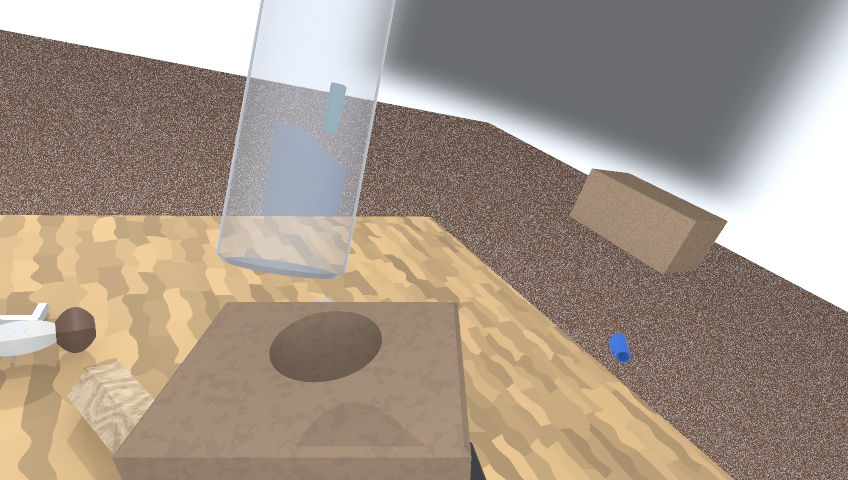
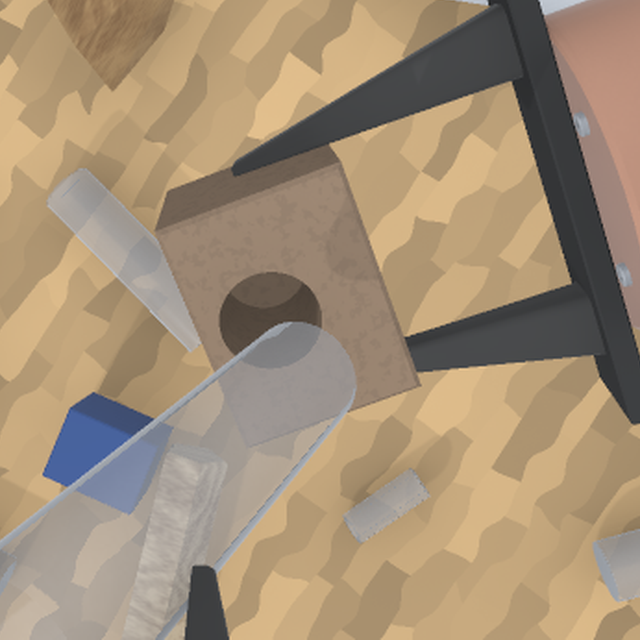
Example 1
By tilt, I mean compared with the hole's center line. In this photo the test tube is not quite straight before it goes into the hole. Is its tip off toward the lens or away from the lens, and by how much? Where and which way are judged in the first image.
Toward the lens, 21.0°
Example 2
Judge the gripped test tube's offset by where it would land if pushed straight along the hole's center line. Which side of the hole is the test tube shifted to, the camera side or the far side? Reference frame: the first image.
The camera side, 2.4 mm.
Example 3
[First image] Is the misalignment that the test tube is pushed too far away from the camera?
No
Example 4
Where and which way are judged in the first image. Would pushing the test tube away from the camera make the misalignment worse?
No
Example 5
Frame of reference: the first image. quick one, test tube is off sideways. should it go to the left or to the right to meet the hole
to the right
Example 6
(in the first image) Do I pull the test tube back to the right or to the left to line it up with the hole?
right
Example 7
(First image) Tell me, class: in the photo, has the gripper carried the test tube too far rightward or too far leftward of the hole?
It has carried it too far leftward.
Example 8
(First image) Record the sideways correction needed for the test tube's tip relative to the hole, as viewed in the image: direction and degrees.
Right, 18.0°
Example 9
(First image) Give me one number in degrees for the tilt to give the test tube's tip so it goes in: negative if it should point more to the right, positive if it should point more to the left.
-18.0°
